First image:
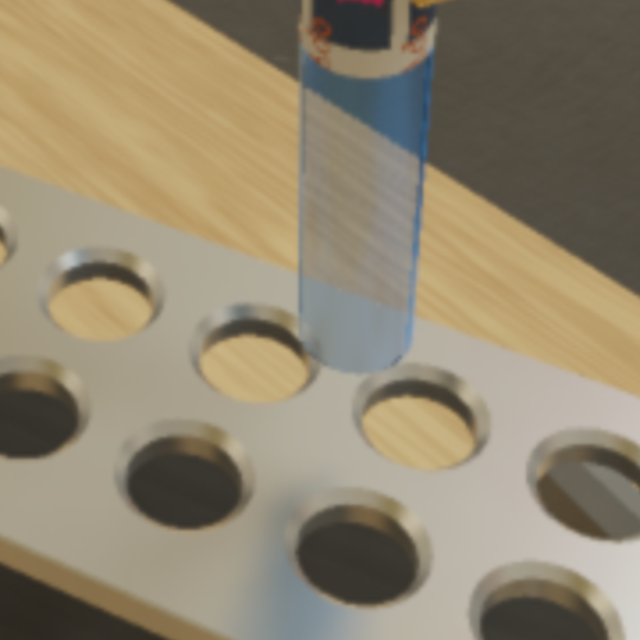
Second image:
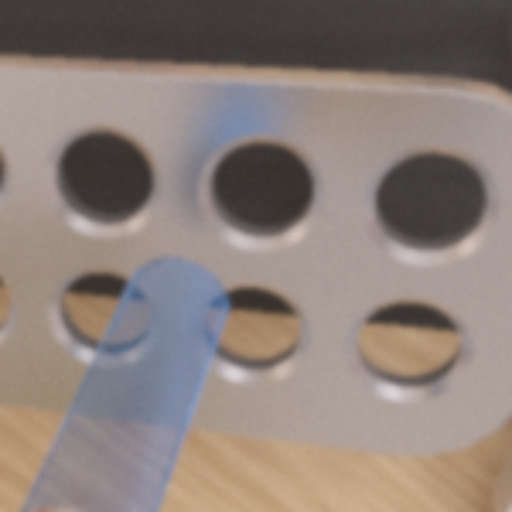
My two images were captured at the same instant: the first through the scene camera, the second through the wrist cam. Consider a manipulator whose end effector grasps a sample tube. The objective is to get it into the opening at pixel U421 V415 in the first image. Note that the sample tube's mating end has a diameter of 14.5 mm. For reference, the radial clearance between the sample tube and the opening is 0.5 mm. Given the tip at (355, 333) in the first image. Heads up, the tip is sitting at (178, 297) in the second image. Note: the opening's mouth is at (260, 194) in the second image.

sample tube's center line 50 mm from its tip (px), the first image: (366, 46)
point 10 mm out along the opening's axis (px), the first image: (430, 365)
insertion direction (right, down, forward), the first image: [0.02, 0.78, 0.62]
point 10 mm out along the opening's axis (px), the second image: (251, 223)
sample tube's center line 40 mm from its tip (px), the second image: (102, 484)
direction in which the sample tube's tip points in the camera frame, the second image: [0.32, -0.60, 0.73]
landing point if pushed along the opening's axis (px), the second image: (200, 237)
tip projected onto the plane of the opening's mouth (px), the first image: (340, 432)
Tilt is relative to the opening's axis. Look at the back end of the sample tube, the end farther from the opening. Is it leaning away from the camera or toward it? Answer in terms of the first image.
Toward it
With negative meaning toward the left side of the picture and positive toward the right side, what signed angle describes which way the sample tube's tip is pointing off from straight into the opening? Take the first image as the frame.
+4°
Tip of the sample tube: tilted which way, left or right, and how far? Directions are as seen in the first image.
4° to the right
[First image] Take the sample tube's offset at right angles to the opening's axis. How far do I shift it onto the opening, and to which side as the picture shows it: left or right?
10 mm to the right
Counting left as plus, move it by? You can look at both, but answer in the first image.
-10 mm
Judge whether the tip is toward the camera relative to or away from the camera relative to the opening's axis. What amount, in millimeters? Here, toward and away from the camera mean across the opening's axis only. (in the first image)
toward, 6 mm
